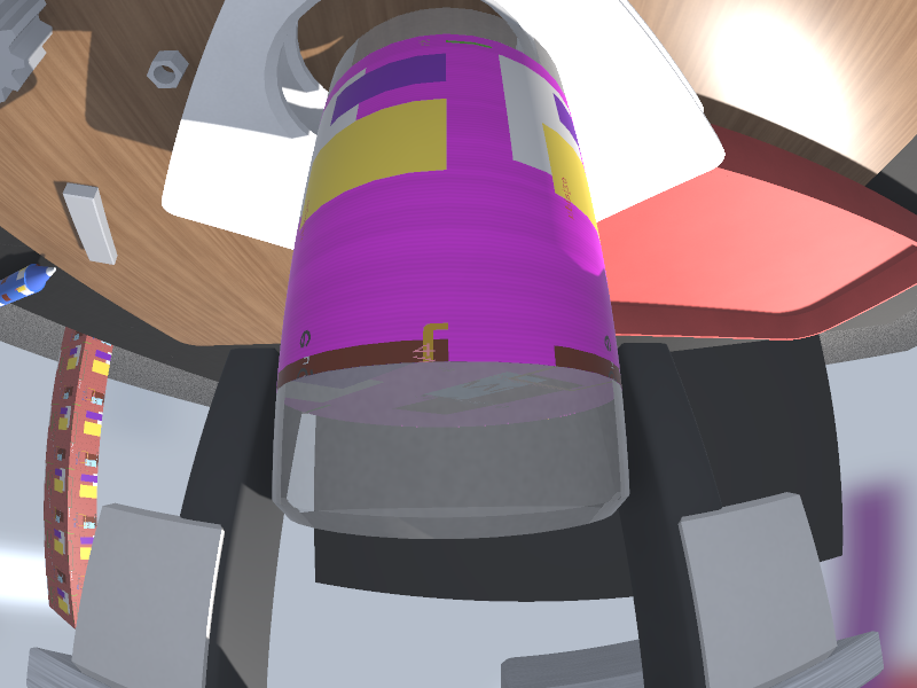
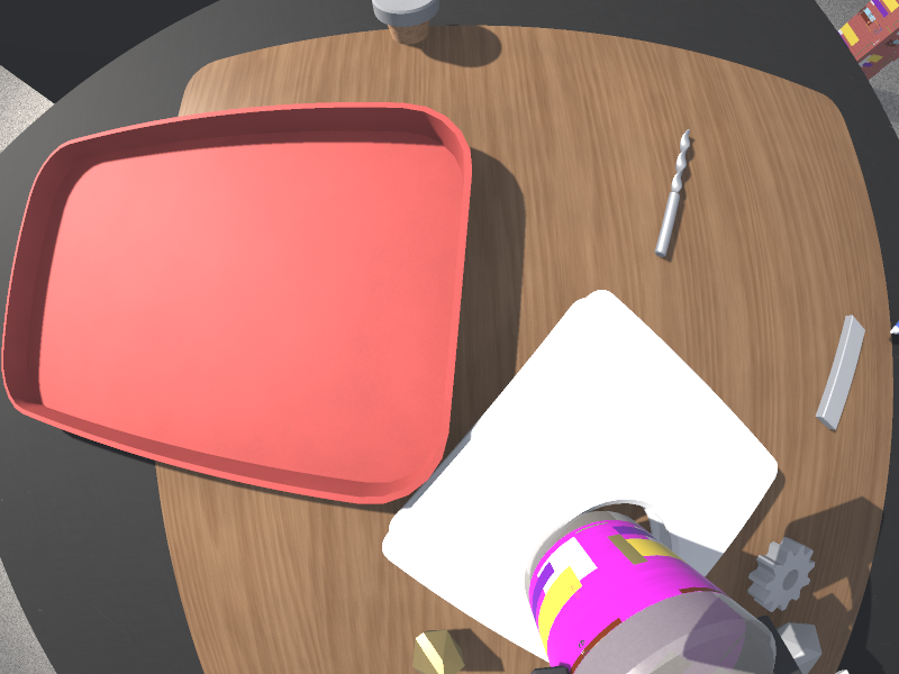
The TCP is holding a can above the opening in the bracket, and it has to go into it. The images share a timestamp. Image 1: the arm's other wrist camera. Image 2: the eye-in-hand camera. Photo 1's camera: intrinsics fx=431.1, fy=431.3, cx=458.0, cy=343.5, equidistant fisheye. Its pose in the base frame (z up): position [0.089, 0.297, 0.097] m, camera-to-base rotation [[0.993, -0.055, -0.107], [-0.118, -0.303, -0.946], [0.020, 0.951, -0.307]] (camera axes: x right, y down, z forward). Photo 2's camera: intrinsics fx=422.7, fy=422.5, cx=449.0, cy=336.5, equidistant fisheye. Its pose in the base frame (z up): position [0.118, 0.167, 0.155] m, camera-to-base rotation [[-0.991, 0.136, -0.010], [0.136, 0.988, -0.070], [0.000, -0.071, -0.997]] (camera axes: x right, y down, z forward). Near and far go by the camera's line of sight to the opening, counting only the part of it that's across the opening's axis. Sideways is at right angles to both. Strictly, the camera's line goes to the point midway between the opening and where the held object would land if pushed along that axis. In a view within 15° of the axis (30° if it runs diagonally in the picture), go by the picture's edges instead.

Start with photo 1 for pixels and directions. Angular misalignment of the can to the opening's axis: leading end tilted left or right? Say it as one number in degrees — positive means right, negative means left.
0

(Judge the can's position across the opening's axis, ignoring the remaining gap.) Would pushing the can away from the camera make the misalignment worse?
Yes

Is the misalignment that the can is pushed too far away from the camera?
Yes
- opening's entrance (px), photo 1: (400, 94)
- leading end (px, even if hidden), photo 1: (446, 100)
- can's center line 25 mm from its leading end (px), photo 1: (446, 199)
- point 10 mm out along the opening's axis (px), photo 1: (396, 128)
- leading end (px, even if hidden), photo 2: (588, 569)
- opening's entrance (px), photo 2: (612, 571)
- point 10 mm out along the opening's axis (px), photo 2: (622, 584)
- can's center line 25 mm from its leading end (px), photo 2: (614, 606)
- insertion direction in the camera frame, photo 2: [0.00, 0.07, 1.00]
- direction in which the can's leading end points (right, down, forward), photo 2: [0.00, 0.07, 1.00]
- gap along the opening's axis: 0 mm
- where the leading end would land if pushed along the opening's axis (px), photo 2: (588, 569)
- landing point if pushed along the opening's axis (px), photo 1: (446, 100)
